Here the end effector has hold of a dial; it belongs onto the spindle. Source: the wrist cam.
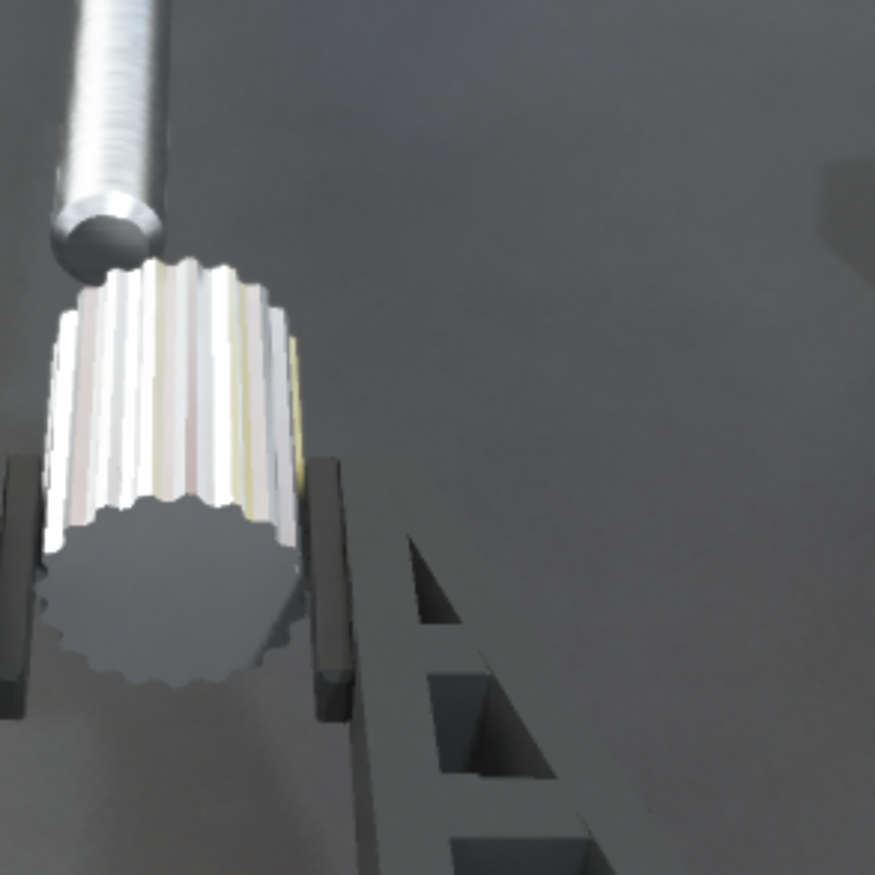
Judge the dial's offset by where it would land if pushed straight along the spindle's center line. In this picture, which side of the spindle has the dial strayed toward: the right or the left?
It has strayed toward the right.

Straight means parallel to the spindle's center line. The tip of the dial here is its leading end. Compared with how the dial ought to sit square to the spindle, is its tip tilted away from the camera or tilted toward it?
Toward it

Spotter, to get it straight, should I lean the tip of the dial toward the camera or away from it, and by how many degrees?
Away from the camera, 3°

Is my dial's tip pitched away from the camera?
No.
